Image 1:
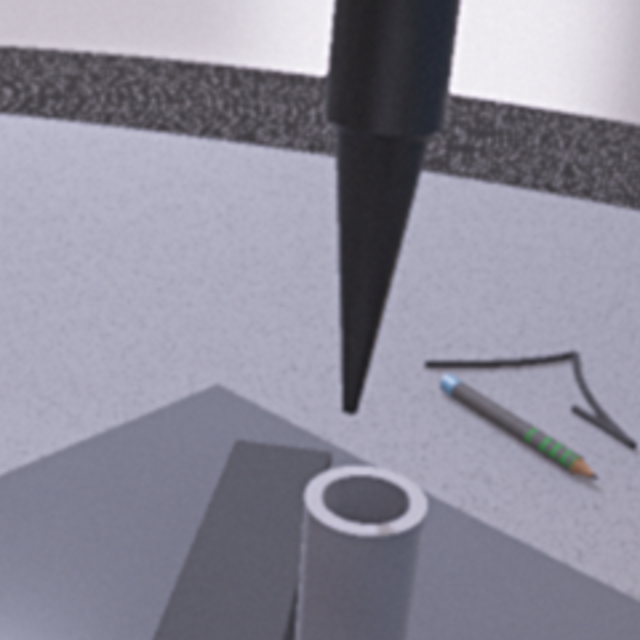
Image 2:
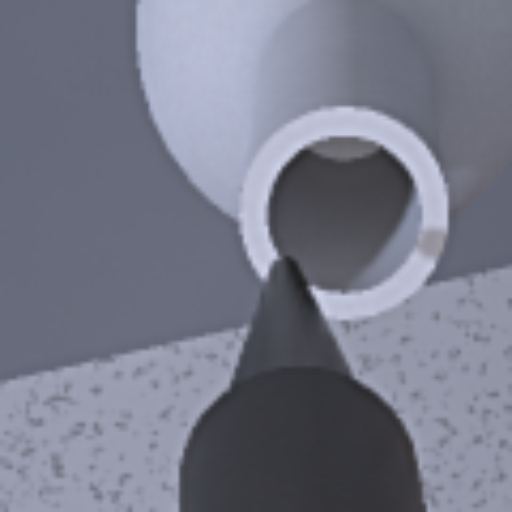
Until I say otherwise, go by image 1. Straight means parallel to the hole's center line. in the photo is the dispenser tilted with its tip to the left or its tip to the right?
left
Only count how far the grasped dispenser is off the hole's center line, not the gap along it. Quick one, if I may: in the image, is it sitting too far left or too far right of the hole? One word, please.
left
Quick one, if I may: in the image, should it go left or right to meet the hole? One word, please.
right
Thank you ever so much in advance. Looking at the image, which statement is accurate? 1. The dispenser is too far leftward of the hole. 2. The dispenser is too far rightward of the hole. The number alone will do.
1
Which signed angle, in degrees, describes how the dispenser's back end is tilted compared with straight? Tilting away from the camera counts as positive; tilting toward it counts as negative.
-2°
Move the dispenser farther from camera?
No
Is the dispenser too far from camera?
Yes
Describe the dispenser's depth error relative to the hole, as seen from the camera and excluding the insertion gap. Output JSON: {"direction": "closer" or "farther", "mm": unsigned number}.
{"direction": "farther", "mm": 3.2}
